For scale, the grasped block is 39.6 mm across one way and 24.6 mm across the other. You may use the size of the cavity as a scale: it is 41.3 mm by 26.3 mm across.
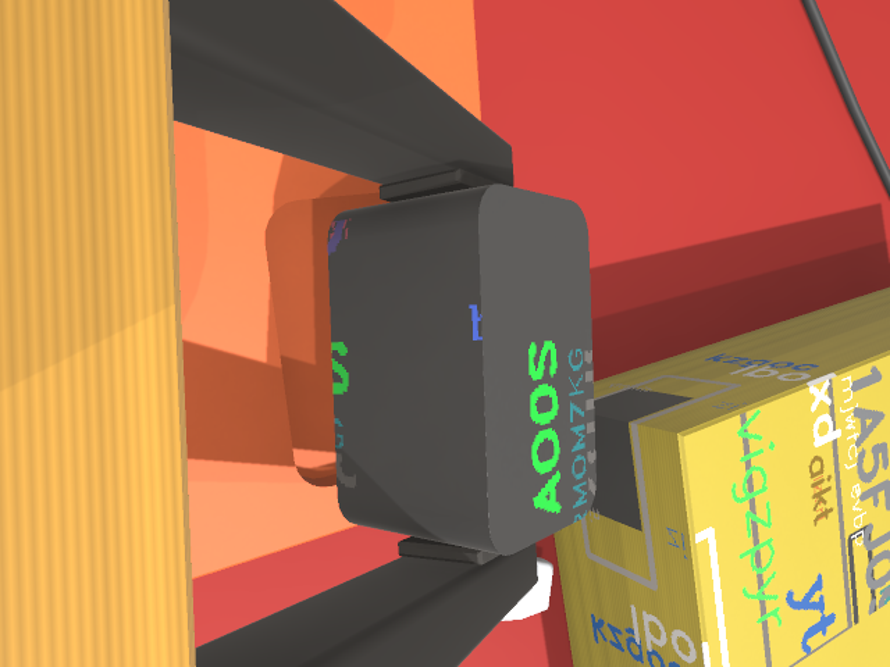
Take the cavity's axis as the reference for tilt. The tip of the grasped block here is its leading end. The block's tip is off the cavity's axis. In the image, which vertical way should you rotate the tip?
Up

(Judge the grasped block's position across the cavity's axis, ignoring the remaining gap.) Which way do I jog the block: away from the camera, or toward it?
toward

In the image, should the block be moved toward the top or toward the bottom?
Top

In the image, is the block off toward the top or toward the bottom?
Bottom

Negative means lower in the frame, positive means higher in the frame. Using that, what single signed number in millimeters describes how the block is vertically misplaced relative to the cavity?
-2 mm

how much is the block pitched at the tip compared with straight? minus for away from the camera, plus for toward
+18°

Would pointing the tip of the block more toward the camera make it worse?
Yes

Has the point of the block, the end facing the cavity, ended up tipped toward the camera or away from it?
Toward the camera

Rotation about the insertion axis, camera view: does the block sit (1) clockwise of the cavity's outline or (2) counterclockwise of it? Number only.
1

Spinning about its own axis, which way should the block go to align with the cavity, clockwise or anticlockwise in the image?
It should go anticlockwise.
